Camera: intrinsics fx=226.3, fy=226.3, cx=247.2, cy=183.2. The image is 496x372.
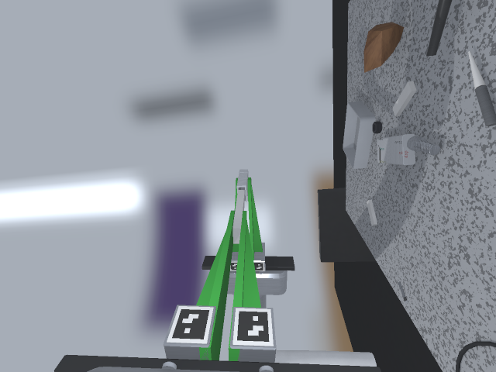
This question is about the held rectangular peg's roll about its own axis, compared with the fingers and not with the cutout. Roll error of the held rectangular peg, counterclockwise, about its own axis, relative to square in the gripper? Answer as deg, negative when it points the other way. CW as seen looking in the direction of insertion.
0

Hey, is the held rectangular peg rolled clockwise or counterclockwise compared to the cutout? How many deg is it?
3° clockwise

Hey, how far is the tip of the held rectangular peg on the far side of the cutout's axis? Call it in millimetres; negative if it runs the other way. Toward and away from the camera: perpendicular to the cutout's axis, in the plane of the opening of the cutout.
-1.7

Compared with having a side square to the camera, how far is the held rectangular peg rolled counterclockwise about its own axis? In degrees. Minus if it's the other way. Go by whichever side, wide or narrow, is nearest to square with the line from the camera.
+6
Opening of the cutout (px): (242, 194)
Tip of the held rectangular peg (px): (241, 197)
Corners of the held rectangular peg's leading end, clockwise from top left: (238, 189), (244, 190), (244, 203), (238, 203)
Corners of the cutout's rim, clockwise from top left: (238, 187), (244, 187), (245, 200), (239, 200)
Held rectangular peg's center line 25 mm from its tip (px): (239, 213)
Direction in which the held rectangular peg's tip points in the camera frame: [0.04, -0.52, 0.86]
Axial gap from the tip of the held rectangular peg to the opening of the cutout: 7.4 mm
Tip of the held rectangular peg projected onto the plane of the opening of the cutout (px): (242, 192)
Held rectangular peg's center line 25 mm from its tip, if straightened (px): (239, 213)
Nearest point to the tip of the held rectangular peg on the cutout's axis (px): (241, 198)
